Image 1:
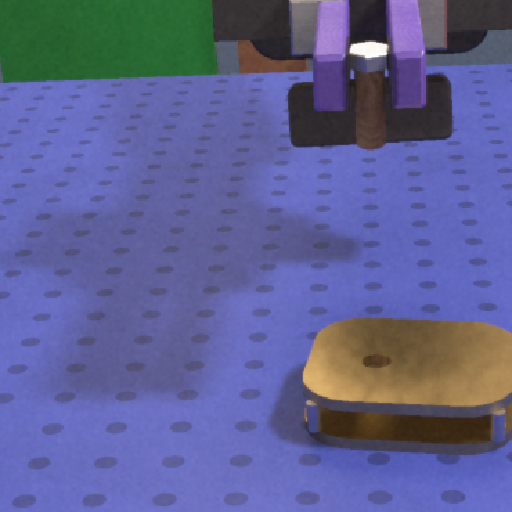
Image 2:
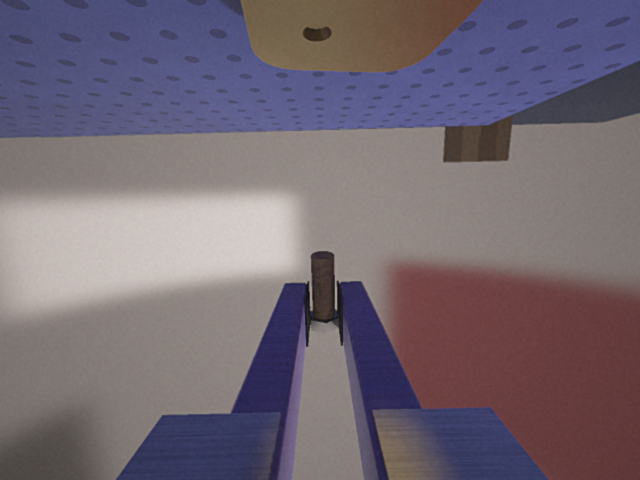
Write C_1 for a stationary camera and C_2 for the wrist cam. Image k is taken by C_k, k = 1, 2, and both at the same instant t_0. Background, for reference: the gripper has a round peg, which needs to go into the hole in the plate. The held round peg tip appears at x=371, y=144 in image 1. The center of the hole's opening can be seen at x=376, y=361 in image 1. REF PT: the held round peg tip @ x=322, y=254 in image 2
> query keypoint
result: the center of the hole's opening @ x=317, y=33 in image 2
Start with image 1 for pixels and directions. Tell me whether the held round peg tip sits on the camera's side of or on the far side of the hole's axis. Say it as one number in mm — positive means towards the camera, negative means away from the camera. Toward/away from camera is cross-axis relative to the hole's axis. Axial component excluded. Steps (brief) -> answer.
Image 1: tip at x=371, y=144, hole at x=376, y=361
Image 2: tip at x=322, y=254, hole at x=317, y=33
Let g be the gap along the axis, d the offset away from image 1's camera, and s the offset to the right in image 1
s ≈ 0.0 mm
In image 1 it looks 73.3 mm out along the axis: 0.89 g + 0.47 d = 73.3
In image 2 it looks 72.7 mm out along the axis: 0.89 g - 0.46 d = 72.7
Solving: g = 82.0 mm, d = 0.6 mm
So: -0.6
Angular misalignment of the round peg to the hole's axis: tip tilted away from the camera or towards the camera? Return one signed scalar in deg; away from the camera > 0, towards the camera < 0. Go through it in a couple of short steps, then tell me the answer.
If it were straight, the round peg would be seen about 71° from end-on
It's seen about 66° from end-on
Its tail end leans 71 - 66 = 5° towards the camera, so its tip points away from the camera
So: +5
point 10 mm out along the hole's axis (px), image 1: x=375, y=336
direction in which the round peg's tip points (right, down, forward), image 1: [0.07, 0.87, 0.49]
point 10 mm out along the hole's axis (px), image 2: x=317, y=63
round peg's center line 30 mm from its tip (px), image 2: x=323, y=317
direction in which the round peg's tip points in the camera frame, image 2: [-0.02, -0.96, -0.28]
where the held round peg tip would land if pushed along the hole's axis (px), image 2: x=317, y=32
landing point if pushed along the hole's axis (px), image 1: x=376, y=360
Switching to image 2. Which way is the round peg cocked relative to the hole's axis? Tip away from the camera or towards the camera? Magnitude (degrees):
towards, 5 degrees
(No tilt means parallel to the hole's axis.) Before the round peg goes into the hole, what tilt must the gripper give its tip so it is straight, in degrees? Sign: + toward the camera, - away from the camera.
-5°
